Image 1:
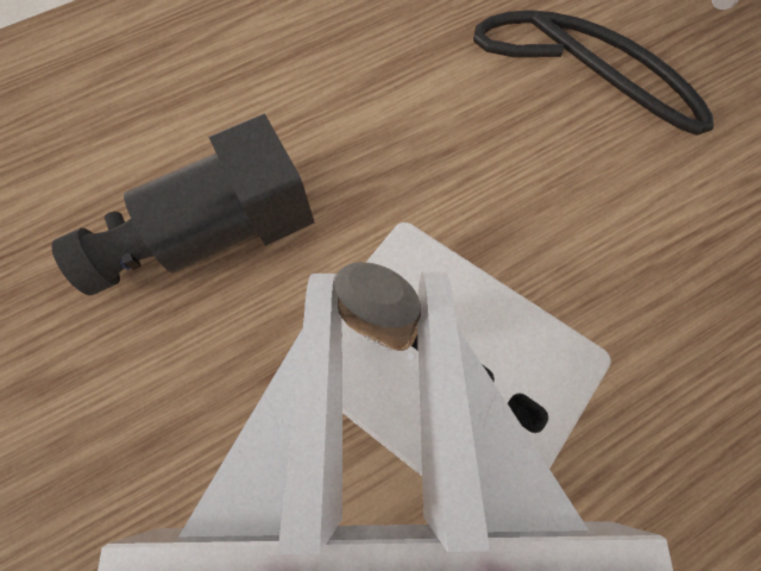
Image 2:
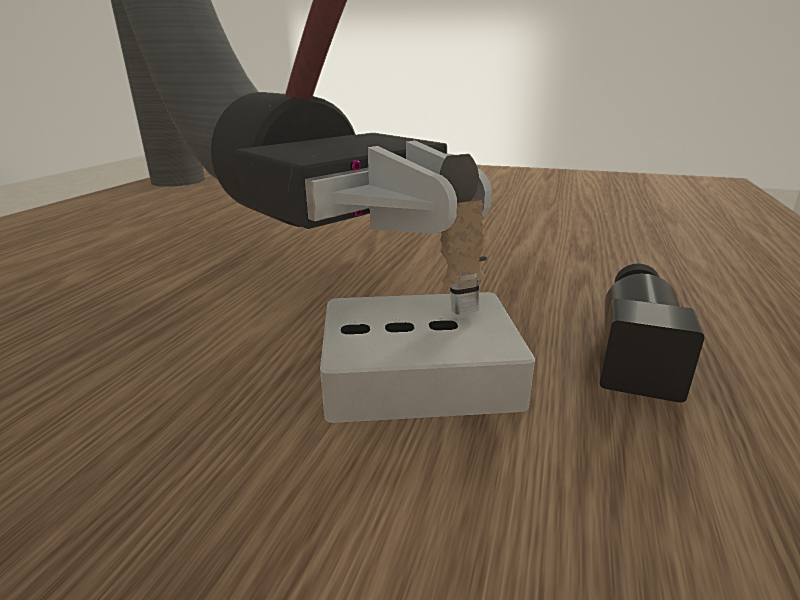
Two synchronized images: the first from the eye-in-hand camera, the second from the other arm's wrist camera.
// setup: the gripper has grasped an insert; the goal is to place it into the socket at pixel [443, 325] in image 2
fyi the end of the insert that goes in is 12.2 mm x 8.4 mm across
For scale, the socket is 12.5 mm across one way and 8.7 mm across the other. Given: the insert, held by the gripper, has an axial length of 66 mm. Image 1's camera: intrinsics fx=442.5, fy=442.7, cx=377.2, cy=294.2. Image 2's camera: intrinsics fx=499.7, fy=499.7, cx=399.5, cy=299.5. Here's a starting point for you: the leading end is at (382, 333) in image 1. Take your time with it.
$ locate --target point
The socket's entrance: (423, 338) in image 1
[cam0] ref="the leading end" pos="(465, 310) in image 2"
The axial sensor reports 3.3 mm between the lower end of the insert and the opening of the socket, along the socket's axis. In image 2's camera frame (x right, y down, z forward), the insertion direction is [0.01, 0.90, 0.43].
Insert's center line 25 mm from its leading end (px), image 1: (381, 321)
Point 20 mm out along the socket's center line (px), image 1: (429, 321)
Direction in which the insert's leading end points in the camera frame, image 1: [0.03, 0.21, 0.98]
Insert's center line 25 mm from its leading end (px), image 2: (462, 255)
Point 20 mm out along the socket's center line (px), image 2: (444, 282)
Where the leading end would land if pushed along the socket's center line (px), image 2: (465, 316)
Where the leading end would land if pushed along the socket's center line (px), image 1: (382, 335)
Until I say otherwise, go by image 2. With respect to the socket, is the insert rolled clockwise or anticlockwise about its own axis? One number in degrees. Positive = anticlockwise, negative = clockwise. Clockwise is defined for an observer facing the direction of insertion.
12
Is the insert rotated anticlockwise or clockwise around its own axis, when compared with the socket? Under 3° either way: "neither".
Anticlockwise
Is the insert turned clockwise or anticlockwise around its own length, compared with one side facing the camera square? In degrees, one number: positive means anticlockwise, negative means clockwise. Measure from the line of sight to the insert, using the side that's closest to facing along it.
22
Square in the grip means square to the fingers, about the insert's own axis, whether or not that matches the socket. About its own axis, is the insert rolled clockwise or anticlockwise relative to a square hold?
Clockwise
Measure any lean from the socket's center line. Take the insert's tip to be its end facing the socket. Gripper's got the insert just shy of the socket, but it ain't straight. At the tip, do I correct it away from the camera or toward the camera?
Away
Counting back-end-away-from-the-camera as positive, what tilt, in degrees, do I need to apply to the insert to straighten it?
-6 degrees
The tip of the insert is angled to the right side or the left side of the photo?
It is angled to the right side.
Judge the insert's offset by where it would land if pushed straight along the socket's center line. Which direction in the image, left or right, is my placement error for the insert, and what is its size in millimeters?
Right, 9.3 mm
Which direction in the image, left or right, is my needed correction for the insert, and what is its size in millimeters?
Left, 9.3 mm
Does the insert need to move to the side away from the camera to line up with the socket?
No
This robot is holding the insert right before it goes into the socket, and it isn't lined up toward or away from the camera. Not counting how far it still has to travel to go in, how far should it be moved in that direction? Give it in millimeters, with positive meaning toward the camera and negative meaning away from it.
+9.0 mm
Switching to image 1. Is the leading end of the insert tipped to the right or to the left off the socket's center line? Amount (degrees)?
1° right
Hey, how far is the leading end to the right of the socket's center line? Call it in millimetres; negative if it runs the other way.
-12.9
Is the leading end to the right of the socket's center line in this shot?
No
